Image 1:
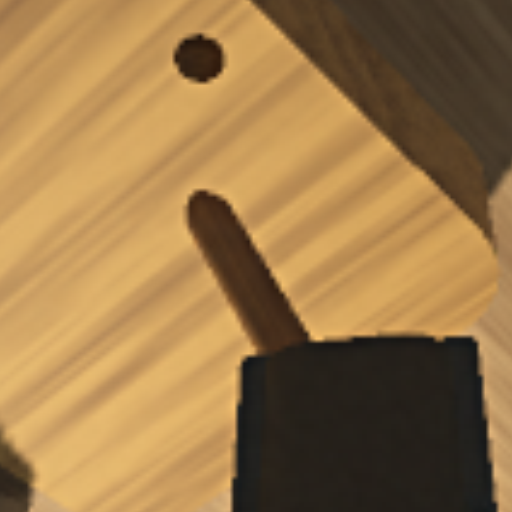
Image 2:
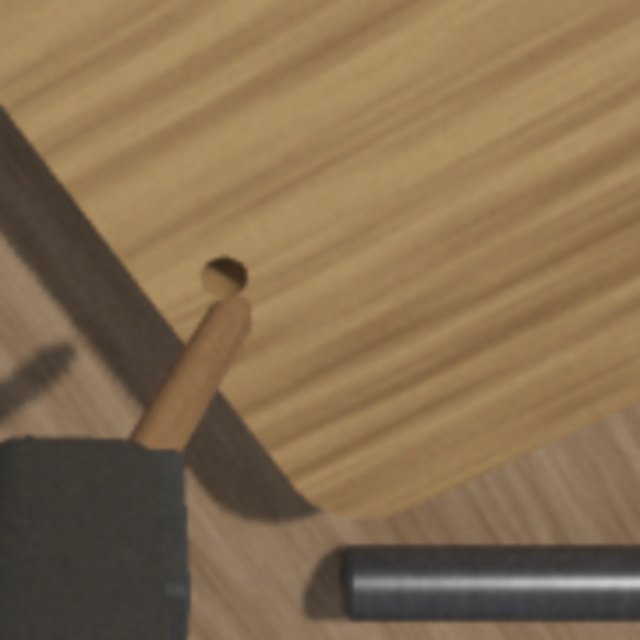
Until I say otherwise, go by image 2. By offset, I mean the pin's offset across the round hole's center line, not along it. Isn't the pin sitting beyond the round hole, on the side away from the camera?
No

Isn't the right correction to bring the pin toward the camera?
No

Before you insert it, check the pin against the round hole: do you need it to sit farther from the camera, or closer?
Farther

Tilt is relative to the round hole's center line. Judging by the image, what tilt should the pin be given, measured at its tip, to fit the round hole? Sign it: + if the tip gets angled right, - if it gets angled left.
-20°

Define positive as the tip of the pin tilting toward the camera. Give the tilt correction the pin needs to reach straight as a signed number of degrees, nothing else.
2

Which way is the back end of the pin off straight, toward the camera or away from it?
Toward the camera, by 2°.

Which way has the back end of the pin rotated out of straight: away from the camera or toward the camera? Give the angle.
Toward the camera, 2°

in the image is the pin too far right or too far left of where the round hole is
too far right

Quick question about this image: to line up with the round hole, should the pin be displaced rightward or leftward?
It should be displaced leftward.

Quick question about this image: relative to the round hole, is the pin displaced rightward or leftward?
It's displaced rightward.
